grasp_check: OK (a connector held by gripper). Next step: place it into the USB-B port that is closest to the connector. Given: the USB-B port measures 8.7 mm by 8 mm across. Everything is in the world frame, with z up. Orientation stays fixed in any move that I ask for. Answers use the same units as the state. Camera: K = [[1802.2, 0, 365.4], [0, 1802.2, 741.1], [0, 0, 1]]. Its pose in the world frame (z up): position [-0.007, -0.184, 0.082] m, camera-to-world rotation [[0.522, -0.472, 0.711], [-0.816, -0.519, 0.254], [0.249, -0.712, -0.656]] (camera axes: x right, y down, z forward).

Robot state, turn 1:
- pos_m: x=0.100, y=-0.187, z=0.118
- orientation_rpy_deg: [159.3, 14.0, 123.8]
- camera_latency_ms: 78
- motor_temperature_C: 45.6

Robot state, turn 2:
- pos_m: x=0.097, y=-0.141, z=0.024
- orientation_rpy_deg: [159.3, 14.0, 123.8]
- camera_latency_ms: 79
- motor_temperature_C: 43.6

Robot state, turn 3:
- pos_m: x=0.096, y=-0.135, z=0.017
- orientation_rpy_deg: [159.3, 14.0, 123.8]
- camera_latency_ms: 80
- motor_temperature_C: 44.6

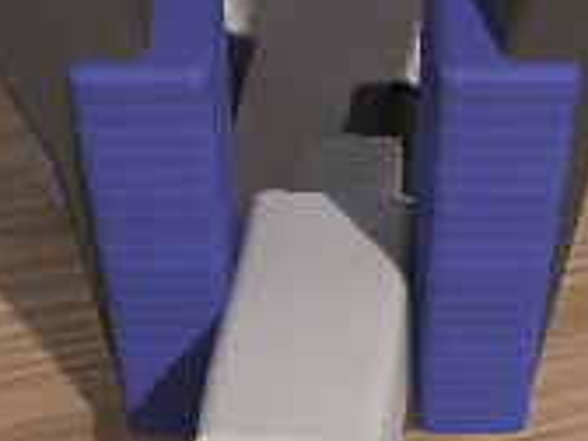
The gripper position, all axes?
x=0.096, y=-0.135, z=0.017
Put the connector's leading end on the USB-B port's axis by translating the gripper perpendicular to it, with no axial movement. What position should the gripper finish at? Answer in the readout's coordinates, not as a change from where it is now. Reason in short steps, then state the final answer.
Now at x=0.096, y=-0.135, z=0.017
Move by x=0.001, y=-0.002, z=0.000
x: 0.096 + 0.001 = 0.097
y: -0.135 - 0.002 = -0.137
z: 0.017 + 0.000 = 0.017
=> x=0.097, y=-0.137, z=0.017
